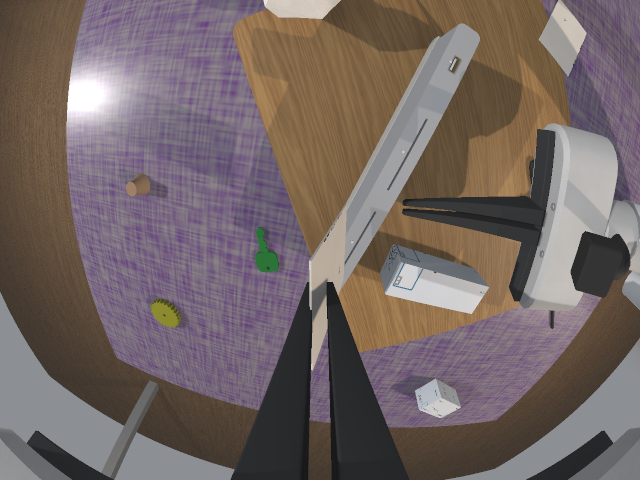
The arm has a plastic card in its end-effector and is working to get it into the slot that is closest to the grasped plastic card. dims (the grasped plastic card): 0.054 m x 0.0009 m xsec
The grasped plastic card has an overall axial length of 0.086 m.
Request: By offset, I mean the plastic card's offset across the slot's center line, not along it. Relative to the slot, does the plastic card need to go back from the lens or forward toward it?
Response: Back from the lens, 7.1 mm.
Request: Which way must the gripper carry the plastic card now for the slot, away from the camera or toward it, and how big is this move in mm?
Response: Away from the camera, 7.1 mm.
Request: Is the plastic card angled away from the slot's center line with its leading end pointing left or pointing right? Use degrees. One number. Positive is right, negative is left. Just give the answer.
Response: 9
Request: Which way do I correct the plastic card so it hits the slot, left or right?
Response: right
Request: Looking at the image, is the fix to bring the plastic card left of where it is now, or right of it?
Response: The fix is to bring it right.
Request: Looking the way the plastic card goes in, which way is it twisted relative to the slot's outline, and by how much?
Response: Counterclockwise, 25°
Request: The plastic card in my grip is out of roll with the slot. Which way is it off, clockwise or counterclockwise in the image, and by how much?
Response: Counterclockwise, by 25°.
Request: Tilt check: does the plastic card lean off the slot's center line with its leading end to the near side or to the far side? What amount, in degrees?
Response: 6° to the far side
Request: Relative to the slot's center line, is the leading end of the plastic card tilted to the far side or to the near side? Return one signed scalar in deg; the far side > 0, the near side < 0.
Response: 6
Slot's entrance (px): (356, 243)
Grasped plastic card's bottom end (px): (344, 243)
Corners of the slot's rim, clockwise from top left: (374, 212), (375, 213), (340, 272), (338, 271)
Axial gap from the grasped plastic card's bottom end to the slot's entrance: 11.3 mm
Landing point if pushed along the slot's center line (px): (344, 236)
